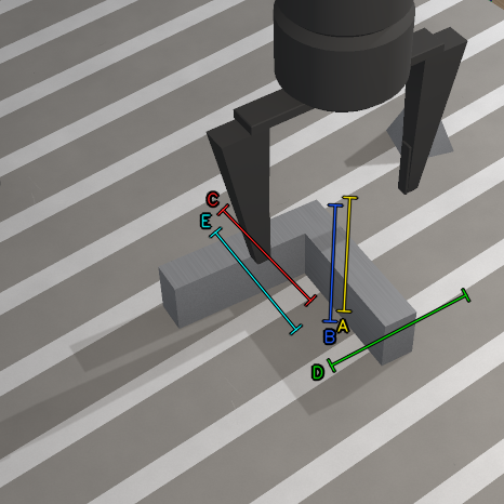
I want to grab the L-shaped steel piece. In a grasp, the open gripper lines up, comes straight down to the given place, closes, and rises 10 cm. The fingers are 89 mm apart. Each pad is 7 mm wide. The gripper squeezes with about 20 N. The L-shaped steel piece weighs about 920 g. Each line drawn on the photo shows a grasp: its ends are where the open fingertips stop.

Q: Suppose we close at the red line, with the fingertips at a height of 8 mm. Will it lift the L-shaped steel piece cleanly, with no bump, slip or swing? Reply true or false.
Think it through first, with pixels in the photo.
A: Open fingertips: (222, 209) and (310, 300)
Way in: clear.
The fingers overlap it by 24 mm from their tips.
Width at the pads: 19 mm
Once gripped, the pads press on it head-on.
Weight: about 920 g
Center of mass: (296, 275), 23 mm horizontally from the middle of where it's gripped
The pads can hold that.
Answer: true
